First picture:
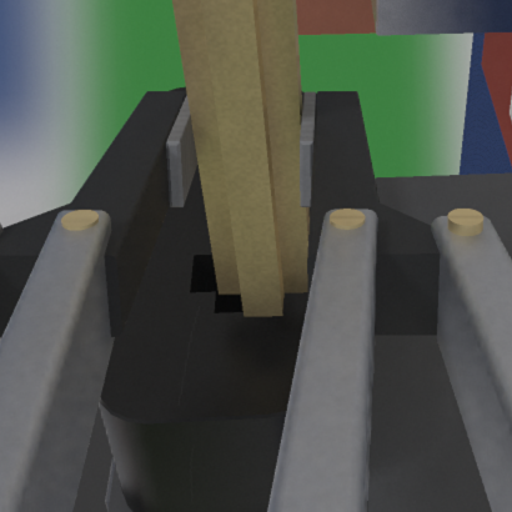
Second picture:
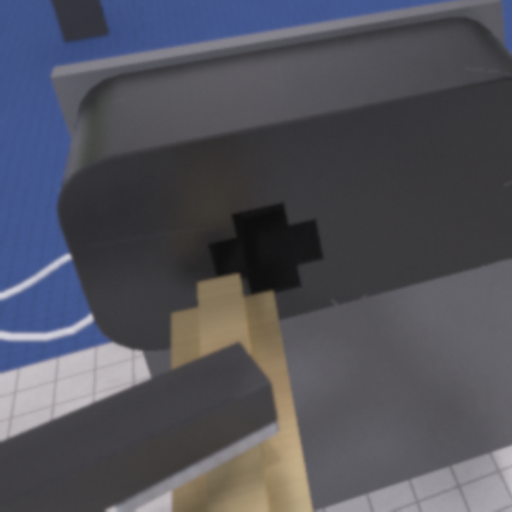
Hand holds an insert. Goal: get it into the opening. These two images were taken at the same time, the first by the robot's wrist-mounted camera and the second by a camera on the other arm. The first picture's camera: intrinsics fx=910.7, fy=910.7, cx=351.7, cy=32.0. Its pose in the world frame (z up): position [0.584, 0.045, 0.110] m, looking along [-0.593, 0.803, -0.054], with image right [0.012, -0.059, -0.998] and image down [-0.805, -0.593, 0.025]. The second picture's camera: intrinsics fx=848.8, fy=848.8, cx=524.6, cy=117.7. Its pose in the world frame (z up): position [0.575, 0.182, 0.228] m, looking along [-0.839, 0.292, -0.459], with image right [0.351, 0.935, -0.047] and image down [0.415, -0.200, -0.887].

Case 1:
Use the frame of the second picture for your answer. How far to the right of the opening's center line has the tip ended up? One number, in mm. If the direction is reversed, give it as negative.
-9.4

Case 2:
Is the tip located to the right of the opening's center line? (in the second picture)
no

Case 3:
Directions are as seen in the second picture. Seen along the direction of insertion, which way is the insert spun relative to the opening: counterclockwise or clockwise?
It's spun clockwise.

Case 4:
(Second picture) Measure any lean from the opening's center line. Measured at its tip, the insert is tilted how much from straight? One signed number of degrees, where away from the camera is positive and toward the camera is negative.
+2°

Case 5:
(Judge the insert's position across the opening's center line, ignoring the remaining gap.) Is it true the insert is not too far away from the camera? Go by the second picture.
No
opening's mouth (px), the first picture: (240, 271)
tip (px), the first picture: (266, 280)
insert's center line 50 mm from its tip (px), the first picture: (246, 96)
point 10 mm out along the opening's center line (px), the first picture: (237, 241)
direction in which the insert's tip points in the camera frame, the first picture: [0.01, 0.81, 0.59]
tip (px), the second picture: (226, 315)
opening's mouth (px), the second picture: (267, 251)
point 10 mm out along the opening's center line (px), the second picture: (272, 279)
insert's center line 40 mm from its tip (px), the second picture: (240, 464)
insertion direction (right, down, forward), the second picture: [-0.35, -0.42, 0.84]
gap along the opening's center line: 9.0 mm
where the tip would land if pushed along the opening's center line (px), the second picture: (224, 288)
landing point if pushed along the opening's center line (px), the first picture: (268, 307)
